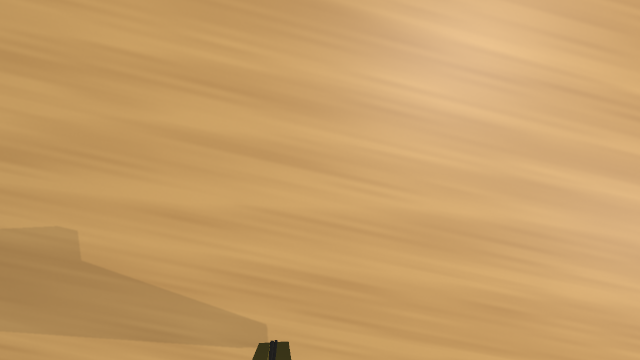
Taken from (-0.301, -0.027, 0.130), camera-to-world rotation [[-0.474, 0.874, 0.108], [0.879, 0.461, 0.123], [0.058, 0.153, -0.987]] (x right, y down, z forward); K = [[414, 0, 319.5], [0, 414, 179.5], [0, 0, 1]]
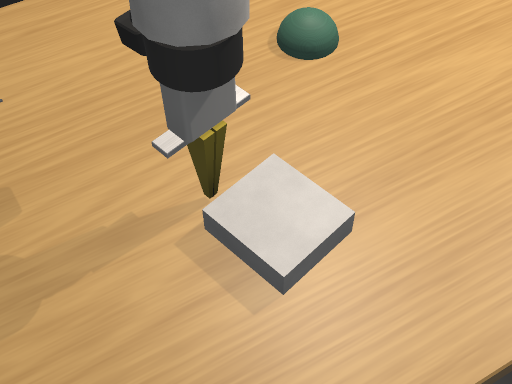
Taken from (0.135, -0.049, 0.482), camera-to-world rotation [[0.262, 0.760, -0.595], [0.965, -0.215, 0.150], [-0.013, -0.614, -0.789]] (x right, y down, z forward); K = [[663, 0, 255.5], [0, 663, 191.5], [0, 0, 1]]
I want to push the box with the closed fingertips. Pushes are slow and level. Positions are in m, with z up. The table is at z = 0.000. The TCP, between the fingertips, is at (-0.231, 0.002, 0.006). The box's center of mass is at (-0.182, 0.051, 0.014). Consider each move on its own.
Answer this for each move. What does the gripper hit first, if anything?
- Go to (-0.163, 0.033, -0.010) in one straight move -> The box
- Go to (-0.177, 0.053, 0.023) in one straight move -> The box
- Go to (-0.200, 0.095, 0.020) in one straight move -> The box
